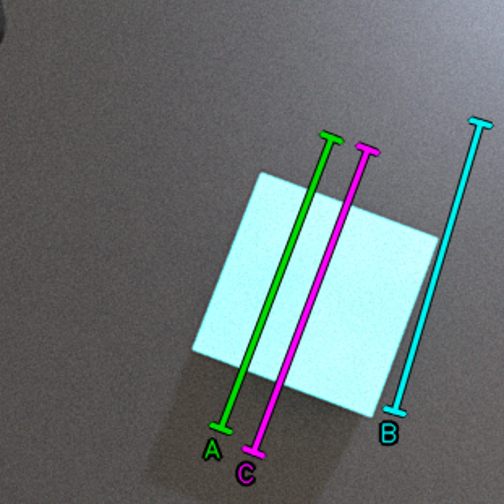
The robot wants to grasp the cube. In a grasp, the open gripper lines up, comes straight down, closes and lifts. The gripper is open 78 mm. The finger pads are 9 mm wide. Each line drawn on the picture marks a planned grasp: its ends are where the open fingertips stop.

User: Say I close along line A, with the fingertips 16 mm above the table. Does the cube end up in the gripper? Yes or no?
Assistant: Yes
